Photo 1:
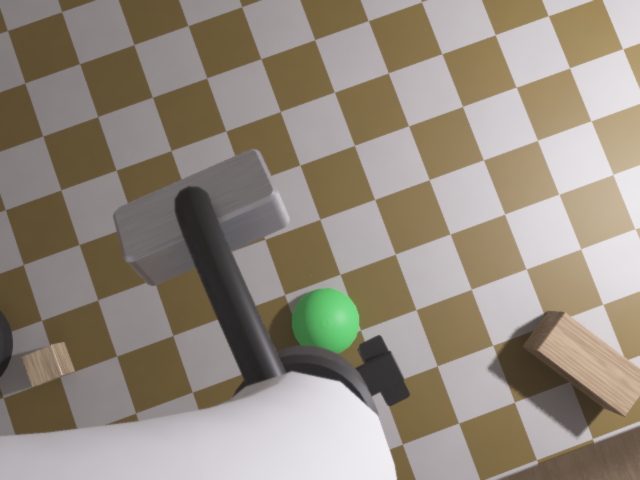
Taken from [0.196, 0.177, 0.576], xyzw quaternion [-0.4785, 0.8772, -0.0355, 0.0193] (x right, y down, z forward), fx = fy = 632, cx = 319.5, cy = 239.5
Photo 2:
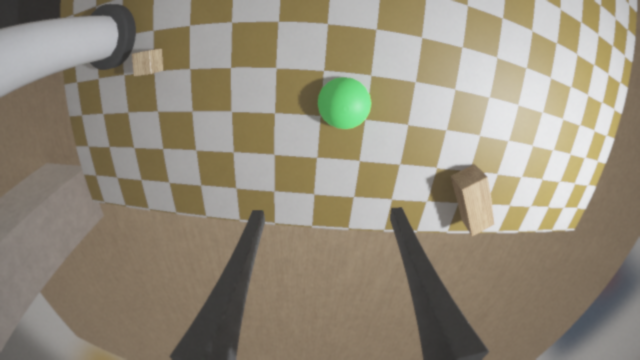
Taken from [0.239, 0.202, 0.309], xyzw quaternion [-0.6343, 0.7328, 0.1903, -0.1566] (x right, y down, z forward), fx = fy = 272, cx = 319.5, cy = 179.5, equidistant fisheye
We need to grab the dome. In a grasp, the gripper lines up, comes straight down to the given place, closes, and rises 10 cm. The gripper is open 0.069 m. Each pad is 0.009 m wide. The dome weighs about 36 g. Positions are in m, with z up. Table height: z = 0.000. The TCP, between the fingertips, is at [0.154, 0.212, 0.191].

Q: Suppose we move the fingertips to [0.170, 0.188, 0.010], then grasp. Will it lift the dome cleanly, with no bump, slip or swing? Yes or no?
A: Yes

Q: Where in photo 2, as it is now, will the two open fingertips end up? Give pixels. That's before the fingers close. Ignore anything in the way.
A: [313, 105] and [375, 104]

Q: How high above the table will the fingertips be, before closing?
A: 0.010 m
